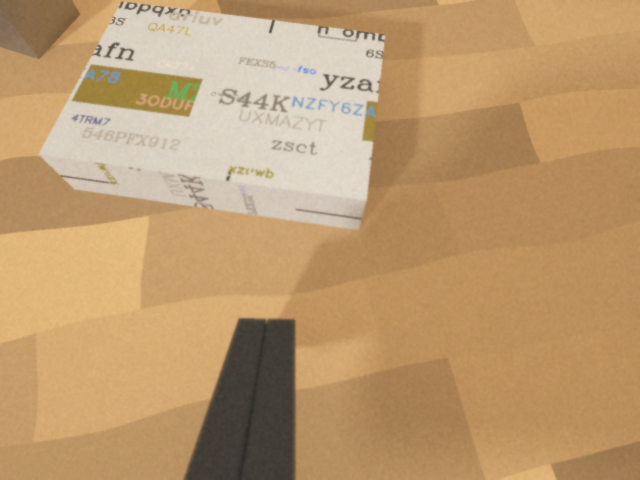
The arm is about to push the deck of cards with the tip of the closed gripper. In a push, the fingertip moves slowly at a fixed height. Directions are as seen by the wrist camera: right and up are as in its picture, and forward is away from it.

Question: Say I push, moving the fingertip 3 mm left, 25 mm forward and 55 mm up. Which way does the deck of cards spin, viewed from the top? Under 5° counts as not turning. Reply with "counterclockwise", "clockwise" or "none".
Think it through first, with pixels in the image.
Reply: The push goes from (268, 344) to (269, 139).
In the image, it goes mostly up.
The center of mass is at (233, 109).
The push's line passes right of the center of mass.
Pushing up, right of the center of mass, turns it counterclockwise.
Answer: counterclockwise

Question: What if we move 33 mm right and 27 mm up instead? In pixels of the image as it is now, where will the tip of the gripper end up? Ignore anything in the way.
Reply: (406, 231)
